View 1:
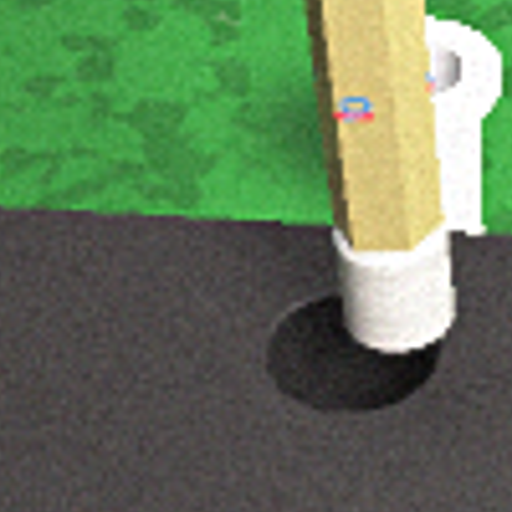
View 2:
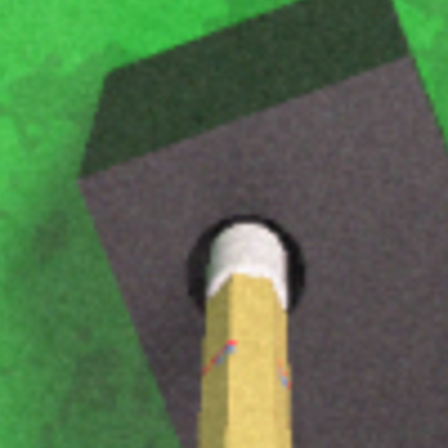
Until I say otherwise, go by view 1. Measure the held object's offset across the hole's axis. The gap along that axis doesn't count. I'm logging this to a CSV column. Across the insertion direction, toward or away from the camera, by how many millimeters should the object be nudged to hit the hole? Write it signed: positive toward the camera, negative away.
-3
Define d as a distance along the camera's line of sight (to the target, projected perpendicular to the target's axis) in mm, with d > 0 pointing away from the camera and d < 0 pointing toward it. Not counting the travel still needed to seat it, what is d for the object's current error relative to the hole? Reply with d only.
-3
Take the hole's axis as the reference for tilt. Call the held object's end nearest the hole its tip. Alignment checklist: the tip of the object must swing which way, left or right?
left
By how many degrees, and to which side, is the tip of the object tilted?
2° to the right
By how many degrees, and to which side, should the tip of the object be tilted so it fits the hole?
2° to the left
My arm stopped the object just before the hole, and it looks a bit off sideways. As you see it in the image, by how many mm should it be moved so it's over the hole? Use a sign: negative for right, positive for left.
+4 mm
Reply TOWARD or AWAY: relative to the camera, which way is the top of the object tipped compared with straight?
AWAY
